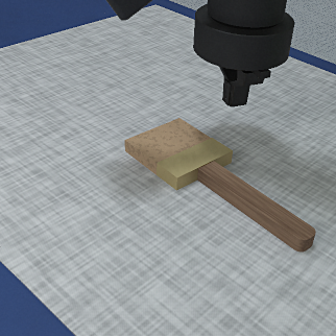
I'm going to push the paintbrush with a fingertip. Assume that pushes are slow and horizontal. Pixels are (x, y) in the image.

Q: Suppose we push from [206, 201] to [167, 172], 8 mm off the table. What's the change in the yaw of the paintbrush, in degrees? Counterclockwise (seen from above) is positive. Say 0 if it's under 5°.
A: -16
